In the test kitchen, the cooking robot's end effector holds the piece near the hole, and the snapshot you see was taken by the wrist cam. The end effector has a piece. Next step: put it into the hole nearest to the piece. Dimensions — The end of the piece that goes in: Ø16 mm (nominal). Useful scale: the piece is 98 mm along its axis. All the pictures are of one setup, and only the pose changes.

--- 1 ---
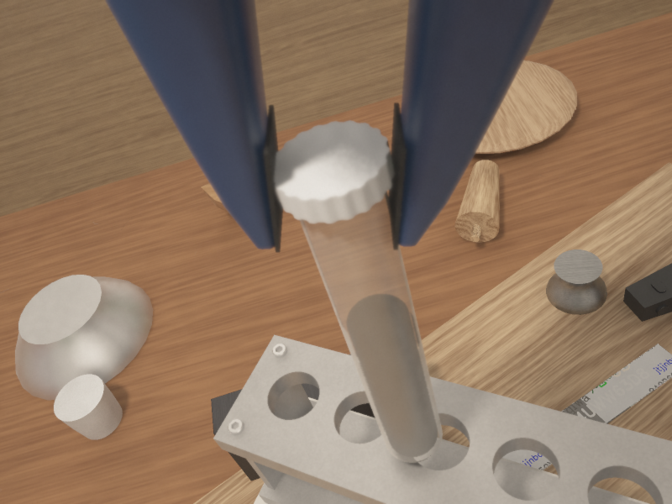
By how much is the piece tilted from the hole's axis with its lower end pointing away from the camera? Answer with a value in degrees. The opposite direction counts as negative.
0
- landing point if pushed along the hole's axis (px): [416, 444]

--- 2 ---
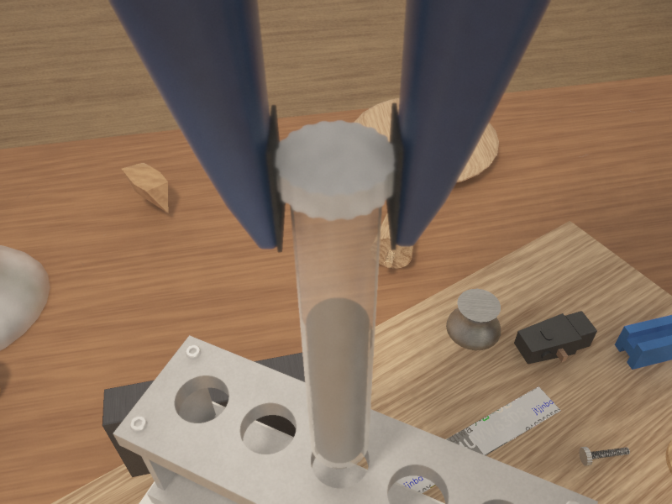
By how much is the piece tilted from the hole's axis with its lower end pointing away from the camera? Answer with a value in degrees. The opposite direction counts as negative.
0
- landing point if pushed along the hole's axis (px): [340, 461]
